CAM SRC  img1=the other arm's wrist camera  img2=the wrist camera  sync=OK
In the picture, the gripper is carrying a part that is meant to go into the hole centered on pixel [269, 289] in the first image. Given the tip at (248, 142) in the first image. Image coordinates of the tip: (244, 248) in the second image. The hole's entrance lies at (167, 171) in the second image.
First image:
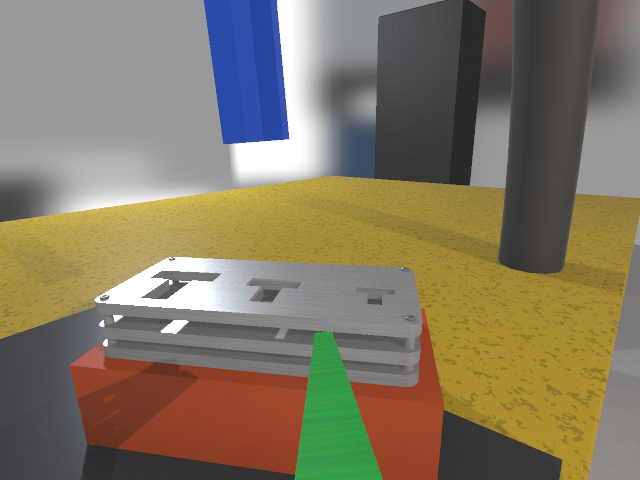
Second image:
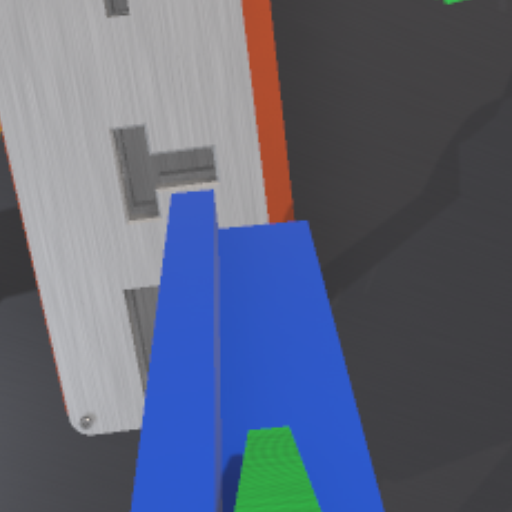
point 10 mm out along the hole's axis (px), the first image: (268, 273)
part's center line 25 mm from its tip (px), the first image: (241, 82)
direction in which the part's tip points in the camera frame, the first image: [0.07, 0.96, 0.26]
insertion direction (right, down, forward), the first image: [0.01, 0.96, 0.27]
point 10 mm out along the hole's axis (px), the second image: (166, 180)
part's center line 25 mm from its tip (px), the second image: (248, 298)
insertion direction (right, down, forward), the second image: [-0.05, -0.35, 0.93]
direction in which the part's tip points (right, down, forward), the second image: [-0.05, -0.41, 0.91]
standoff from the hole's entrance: 81.1 mm
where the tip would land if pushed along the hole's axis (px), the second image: (237, 157)
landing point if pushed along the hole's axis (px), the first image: (259, 307)

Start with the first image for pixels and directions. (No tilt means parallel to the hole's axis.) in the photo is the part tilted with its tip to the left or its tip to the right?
right

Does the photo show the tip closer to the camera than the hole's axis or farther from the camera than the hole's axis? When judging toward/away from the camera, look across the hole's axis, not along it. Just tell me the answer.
closer

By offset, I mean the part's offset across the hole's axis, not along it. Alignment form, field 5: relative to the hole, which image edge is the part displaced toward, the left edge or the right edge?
Left edge

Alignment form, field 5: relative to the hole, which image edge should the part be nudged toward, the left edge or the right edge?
Right edge

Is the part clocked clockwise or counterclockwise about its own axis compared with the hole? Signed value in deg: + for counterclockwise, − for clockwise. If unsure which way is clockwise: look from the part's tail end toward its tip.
-2
